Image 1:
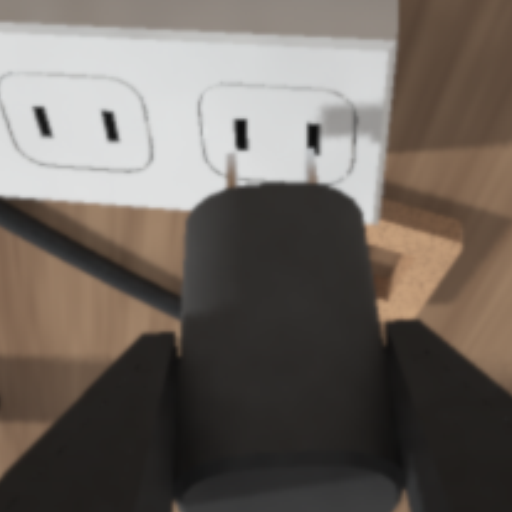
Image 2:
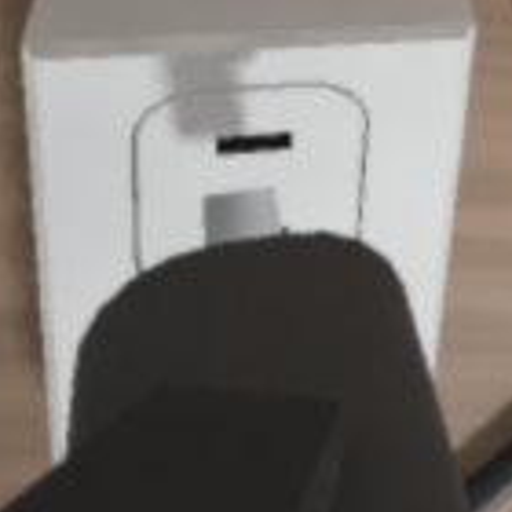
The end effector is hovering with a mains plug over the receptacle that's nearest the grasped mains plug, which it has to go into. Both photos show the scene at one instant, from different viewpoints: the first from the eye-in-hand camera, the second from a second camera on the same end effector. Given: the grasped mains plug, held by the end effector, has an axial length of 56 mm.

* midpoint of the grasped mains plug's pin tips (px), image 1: [271, 162]
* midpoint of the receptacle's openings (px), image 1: [277, 137]
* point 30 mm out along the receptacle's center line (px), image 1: [250, 267]
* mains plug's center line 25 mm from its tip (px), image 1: [277, 286]
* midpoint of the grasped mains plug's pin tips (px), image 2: [238, 253]
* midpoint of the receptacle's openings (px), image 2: [252, 192]
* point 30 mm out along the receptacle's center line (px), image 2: [248, 463]
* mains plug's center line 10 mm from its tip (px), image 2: [244, 323]
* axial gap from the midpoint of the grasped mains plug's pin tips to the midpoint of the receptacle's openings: 8.1 mm
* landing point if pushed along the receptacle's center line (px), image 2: [240, 193]
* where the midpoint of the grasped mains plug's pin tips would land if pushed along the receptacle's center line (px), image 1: [277, 131]
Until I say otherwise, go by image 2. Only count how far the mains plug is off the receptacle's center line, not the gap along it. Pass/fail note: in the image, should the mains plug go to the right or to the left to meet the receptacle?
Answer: To the right
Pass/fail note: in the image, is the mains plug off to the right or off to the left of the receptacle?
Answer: Off to the left
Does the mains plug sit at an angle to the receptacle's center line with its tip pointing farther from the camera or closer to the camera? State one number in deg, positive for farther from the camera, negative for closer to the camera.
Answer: 9.8
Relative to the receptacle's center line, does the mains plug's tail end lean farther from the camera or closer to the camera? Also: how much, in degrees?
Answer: 9.8 degrees closer
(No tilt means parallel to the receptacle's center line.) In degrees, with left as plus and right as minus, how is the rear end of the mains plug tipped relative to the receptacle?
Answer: -4.0°
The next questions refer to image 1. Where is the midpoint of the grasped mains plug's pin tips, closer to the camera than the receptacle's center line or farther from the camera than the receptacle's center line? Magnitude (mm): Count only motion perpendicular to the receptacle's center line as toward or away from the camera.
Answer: 1.2 mm closer
